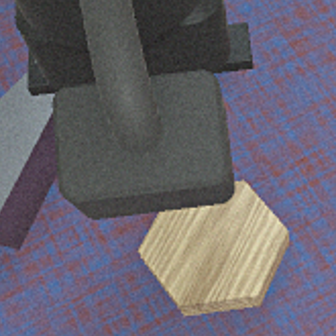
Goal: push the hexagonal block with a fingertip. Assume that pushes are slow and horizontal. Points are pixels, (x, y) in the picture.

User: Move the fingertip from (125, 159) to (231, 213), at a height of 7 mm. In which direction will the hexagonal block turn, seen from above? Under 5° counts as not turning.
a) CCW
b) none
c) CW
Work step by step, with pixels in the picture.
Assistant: In the picture, it goes mostly right.
The center of mass is at (215, 246).
The push's line passes above the center of mass.
Pushing right, above the center of mass, turns it clockwise.
Answer: c
